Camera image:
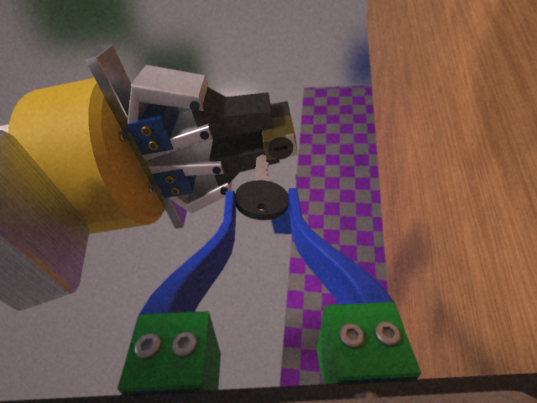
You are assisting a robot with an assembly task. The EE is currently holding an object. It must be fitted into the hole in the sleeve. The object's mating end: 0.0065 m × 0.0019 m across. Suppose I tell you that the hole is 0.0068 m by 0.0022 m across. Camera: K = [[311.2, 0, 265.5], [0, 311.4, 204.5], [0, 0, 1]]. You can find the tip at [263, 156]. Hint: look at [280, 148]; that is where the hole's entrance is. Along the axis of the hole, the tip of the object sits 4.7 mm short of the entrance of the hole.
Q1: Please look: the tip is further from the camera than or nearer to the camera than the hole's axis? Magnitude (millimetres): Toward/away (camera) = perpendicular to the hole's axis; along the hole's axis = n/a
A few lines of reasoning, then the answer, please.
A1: Tip at [263, 156], hole at [280, 148]
Gap along the axis ≈ 4.7 mm
Pushed straight in, it lands at [262, 151]
Its miss has a component of 1.2 px further from the camera
Scale that way ≈ 1.78 px/mm
Offset = 1.2 / 1.78 = 0.7 mm
So: further, 0.7 mm

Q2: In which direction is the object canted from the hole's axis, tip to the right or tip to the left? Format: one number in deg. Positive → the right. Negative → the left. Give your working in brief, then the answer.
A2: Tip at [263, 156]
30 mm back along its center line: [262, 196]
If it were straight, that would be at [265, 197]
The difference has a component of 3.3 px to the left
At about 2.47 px/mm, that's 3.3 / 2.47 = 1.3 mm
Its back end leans asin(1.3 / 30) = 2° that way, so its tip points to the right
So: 2

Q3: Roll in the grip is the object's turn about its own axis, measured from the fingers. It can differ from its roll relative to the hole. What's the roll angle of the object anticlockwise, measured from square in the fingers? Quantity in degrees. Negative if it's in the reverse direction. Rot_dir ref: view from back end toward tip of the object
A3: -6

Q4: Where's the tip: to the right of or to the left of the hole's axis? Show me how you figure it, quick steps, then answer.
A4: Tip at [263, 156], hole at [280, 148]
Gap along the axis ≈ 4.7 mm
Pushed straight in, it lands at [262, 151]
Its miss has a component of 18.0 px to the left
Scale that way ≈ 2.05 px/mm
Offset = 18.0 / 2.05 = 8.8 mm
So: left

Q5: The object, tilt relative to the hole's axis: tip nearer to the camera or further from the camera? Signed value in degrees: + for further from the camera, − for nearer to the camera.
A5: 1

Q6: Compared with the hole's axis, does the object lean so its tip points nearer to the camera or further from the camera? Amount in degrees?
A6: further, 1 degree

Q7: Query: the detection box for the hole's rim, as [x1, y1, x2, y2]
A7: [273, 145, 287, 151]

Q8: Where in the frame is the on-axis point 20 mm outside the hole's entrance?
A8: [284, 172]

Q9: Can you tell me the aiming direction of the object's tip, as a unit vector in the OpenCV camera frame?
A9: [0.01, -0.65, 0.76]

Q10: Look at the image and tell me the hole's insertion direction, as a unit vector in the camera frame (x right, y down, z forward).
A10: [-0.04, -0.66, 0.75]

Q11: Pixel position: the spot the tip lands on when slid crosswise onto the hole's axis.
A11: [281, 153]
